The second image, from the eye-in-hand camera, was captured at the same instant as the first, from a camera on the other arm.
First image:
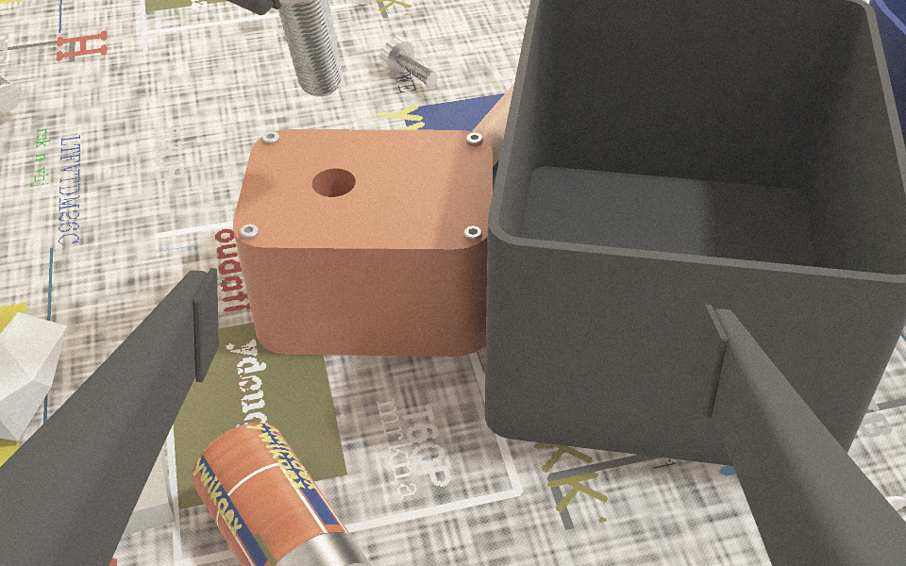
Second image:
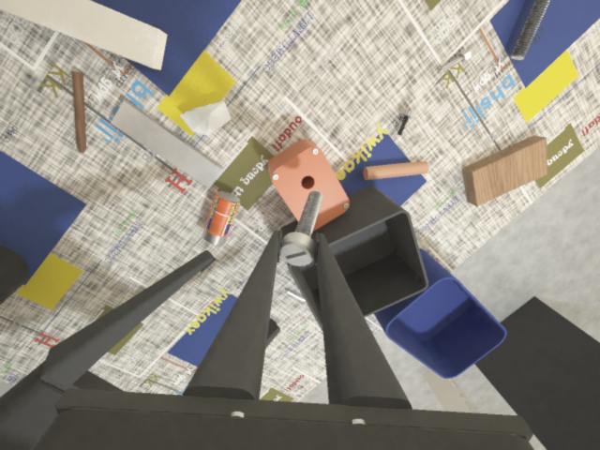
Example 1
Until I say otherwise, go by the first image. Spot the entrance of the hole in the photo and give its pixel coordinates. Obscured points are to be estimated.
[333, 182]
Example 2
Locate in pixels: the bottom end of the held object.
[320, 77]
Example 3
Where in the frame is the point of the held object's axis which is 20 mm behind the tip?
[311, 40]
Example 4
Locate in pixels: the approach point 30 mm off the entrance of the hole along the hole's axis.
[323, 98]
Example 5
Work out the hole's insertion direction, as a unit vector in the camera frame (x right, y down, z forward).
[0.01, 0.69, 0.72]
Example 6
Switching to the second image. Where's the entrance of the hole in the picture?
[307, 182]
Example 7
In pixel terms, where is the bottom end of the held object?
[315, 196]
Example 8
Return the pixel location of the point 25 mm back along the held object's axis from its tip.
[309, 215]
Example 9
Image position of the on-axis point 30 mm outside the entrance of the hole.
[315, 192]
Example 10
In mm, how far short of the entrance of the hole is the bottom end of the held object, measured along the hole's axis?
37.5 mm
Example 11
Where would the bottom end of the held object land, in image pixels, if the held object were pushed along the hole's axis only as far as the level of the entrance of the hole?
[306, 183]
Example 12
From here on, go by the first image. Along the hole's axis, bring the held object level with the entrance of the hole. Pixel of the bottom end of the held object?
[333, 185]
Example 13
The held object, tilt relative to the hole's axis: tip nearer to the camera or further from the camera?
Further
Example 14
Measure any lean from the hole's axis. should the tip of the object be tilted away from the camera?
no
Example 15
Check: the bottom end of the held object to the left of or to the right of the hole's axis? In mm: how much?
0.2 mm left
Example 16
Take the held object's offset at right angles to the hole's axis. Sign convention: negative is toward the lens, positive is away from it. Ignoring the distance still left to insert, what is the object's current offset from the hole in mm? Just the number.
-1.1
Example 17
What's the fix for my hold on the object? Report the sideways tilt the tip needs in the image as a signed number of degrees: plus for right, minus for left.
-3°
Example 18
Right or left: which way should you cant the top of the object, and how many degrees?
Right, 3 degrees
